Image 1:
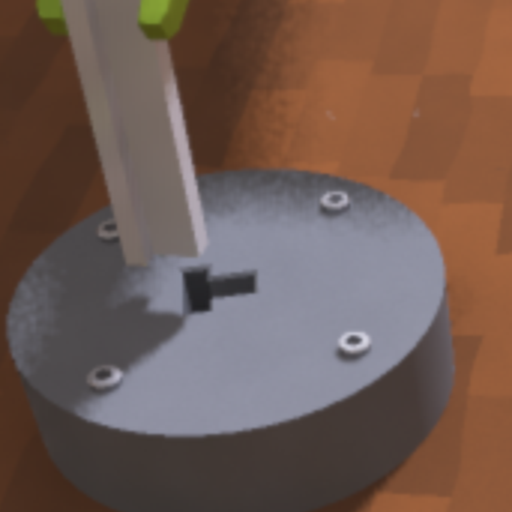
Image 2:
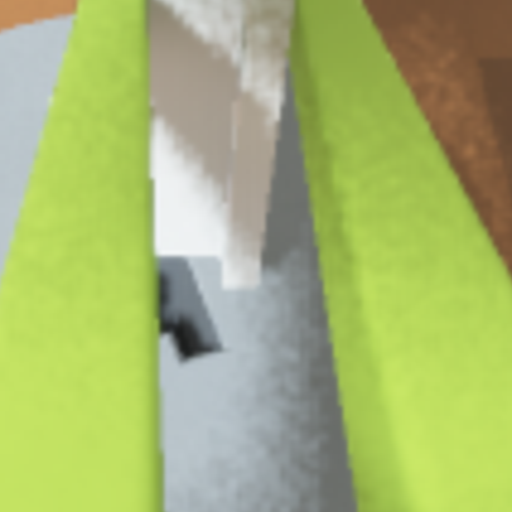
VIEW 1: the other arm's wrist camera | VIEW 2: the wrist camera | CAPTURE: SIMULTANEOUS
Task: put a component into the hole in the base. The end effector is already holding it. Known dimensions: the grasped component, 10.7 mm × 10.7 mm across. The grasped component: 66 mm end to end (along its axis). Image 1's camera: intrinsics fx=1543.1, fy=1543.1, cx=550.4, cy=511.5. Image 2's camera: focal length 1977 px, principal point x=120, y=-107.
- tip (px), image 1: x=171, y=249
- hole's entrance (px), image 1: x=218, y=286
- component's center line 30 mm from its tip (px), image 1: x=131, y=71
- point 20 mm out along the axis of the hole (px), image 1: x=193, y=180
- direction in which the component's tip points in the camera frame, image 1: [0.02, 0.73, 0.68]
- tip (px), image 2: x=197, y=236
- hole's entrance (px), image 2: x=146, y=310
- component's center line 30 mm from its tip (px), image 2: x=209, y=74
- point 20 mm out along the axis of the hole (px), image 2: x=150, y=208
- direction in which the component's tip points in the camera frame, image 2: [0.00, 0.58, 0.81]
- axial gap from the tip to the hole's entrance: 9.1 mm
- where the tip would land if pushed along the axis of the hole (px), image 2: x=194, y=281
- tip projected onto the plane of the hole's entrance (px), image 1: x=183, y=296
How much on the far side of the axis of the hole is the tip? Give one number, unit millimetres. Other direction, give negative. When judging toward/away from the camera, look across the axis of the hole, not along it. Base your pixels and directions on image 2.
3.4
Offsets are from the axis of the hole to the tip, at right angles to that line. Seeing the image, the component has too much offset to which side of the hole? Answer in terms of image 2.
The right
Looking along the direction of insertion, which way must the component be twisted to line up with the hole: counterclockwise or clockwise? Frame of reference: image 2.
counterclockwise
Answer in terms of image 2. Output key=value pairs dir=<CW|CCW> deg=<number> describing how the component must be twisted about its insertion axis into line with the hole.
dir=CCW deg=19
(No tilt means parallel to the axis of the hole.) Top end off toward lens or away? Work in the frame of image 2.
toward
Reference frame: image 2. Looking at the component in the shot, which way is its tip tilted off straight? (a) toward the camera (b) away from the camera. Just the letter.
b
